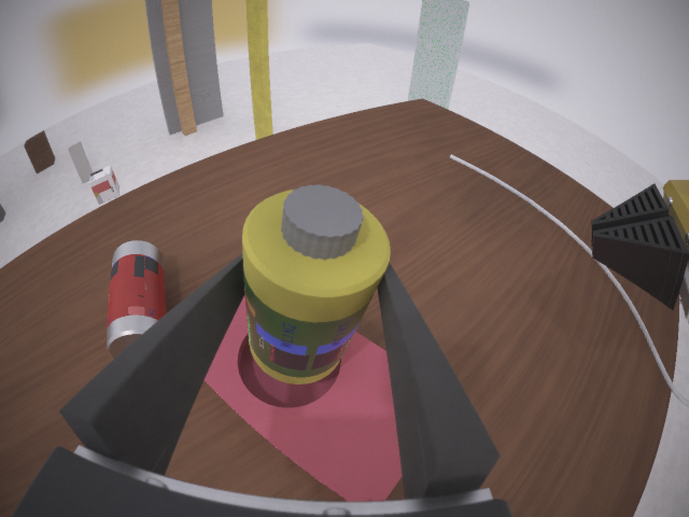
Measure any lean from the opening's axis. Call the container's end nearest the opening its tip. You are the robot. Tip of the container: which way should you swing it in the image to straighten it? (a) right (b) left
a

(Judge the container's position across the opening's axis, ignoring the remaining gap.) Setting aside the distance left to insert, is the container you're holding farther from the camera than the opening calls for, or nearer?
Farther

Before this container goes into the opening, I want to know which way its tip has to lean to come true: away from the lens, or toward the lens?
Toward the lens

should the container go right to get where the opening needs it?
no
